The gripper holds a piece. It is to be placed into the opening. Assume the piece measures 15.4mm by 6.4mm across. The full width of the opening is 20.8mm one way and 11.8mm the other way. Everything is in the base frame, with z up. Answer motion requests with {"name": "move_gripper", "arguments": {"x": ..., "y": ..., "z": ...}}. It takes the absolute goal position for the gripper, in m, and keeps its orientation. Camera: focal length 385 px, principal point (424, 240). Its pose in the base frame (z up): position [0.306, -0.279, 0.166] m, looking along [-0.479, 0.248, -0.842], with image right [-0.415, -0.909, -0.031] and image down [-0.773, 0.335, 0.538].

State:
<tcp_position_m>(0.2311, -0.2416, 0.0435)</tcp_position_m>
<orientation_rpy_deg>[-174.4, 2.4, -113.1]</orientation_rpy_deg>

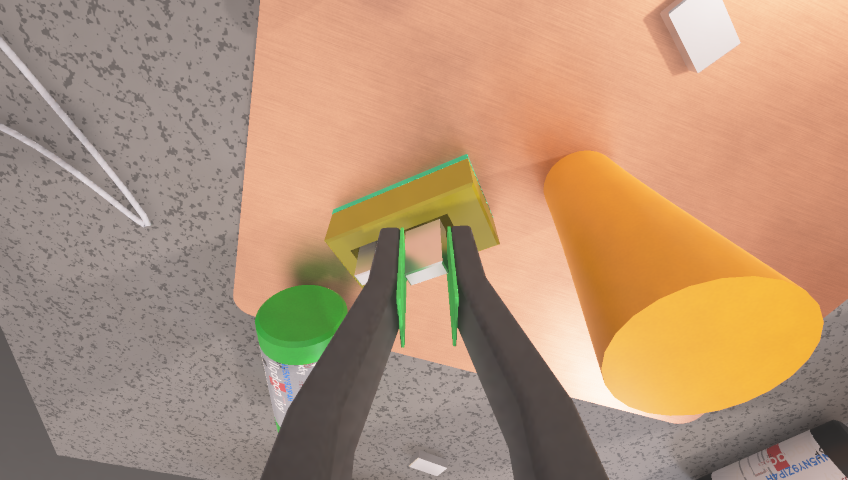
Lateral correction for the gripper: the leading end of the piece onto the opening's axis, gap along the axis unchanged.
{"name": "move_gripper", "arguments": {"x": 0.2261, "y": -0.2417, "z": 0.0430}}
